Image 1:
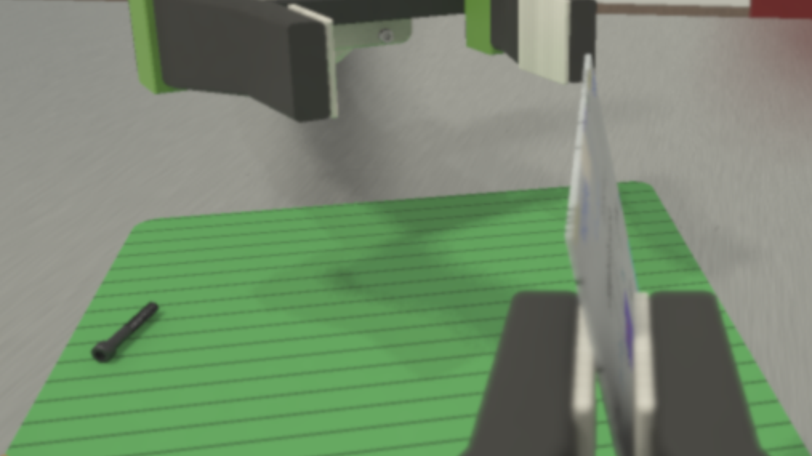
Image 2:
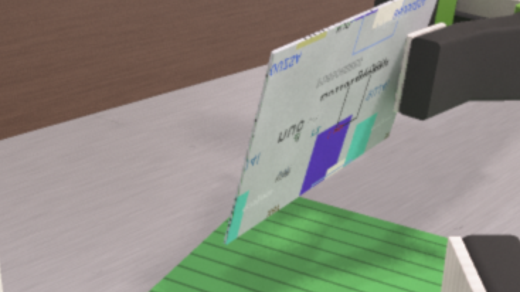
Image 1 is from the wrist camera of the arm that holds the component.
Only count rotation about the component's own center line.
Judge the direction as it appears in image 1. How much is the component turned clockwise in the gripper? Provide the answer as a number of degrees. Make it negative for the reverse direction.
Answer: -10.9
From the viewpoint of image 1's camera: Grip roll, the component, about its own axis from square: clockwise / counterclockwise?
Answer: Counterclockwise
